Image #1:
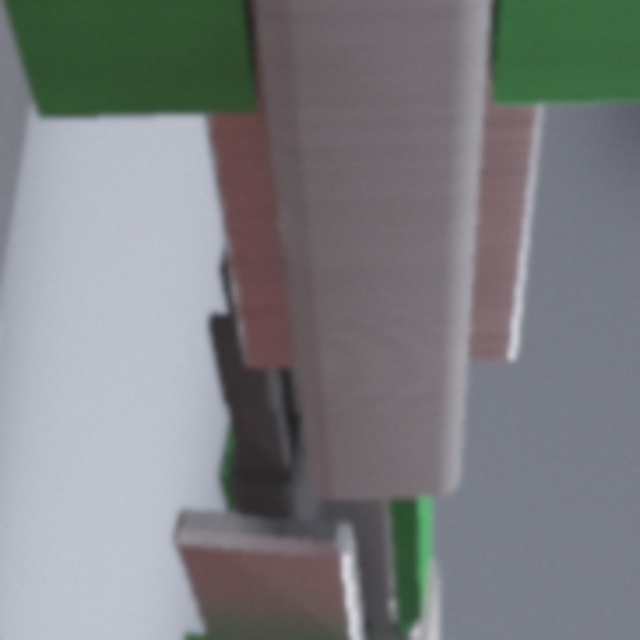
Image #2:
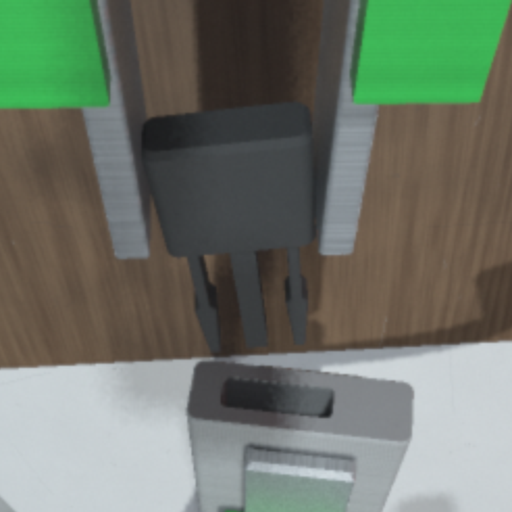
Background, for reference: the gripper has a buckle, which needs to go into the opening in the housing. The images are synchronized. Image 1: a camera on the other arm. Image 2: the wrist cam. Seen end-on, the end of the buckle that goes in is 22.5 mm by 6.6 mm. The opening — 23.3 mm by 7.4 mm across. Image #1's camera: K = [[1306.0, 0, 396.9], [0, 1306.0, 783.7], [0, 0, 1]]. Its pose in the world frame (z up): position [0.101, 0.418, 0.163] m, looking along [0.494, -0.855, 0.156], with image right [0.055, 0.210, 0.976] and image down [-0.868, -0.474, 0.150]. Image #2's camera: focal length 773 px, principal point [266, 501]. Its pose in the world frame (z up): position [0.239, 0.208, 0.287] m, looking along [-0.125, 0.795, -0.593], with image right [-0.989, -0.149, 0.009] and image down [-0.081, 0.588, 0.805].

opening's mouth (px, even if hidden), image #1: [375, 281]
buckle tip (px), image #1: [250, 253]
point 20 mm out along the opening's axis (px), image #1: [379, 403]
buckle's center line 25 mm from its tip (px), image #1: [272, 383]
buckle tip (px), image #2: [257, 335]
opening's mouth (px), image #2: [277, 397]
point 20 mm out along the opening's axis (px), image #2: [281, 338]
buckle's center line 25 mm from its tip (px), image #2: [244, 252]
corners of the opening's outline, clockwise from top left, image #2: [224, 376], [334, 388], [332, 419], [219, 406]
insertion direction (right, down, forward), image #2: [-0.03, 0.41, 0.91]
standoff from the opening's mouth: 1.3 mm
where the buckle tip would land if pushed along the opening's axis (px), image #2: [256, 339]
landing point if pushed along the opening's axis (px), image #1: [248, 244]
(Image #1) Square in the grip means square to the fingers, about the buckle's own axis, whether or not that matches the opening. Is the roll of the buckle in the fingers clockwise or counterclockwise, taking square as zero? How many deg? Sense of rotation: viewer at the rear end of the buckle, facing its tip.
0 degrees
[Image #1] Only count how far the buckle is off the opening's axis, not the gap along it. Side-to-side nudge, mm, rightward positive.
13.4 mm
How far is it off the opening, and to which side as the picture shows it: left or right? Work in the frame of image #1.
13.4 mm to the left
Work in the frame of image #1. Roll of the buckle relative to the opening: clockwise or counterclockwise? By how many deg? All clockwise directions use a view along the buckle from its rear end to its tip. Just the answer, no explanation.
counterclockwise, 9 degrees
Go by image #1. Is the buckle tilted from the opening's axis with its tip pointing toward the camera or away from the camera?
toward
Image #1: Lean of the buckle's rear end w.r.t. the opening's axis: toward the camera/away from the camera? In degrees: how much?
away, 6 degrees
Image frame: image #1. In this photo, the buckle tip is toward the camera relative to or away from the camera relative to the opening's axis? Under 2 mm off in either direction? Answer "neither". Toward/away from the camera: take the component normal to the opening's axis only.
away
